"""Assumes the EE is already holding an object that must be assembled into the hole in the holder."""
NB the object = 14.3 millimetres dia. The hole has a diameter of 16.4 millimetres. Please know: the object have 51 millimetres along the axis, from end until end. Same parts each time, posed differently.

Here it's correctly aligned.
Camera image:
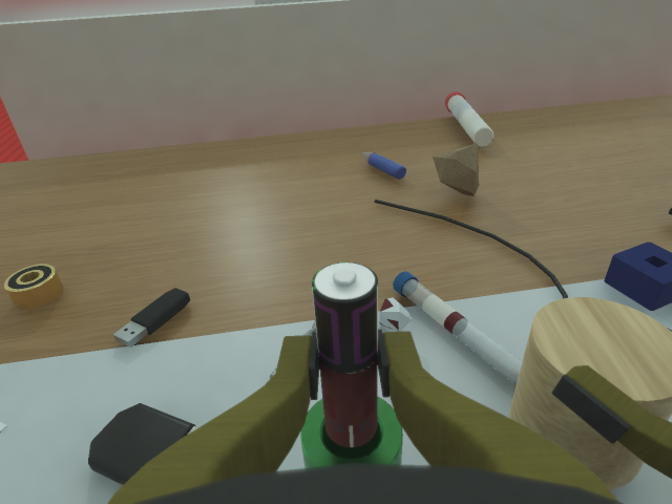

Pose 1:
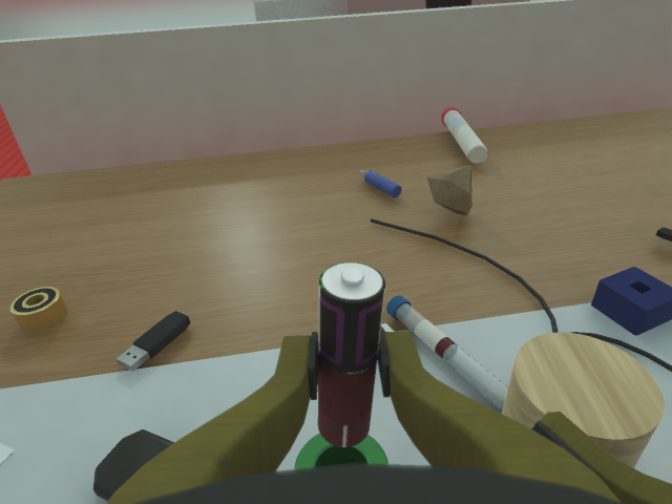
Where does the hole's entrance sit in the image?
(341, 468)
